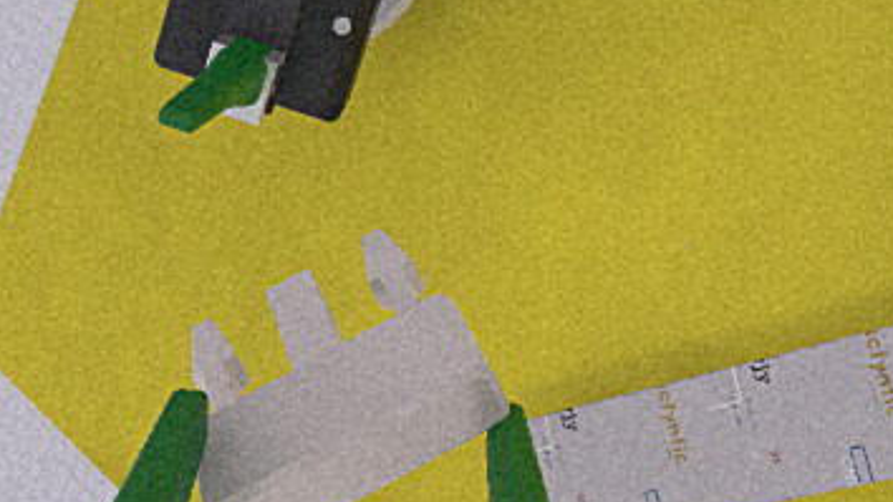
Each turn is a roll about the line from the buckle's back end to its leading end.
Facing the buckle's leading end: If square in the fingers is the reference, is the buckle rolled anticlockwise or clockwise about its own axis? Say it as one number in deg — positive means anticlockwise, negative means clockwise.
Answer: -27
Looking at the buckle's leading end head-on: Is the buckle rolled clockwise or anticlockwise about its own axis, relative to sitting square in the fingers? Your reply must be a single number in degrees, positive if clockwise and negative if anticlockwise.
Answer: 27
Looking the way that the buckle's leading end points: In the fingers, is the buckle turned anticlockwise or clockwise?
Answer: anticlockwise
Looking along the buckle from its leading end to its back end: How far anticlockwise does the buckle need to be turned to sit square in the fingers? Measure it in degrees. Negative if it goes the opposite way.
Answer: 27
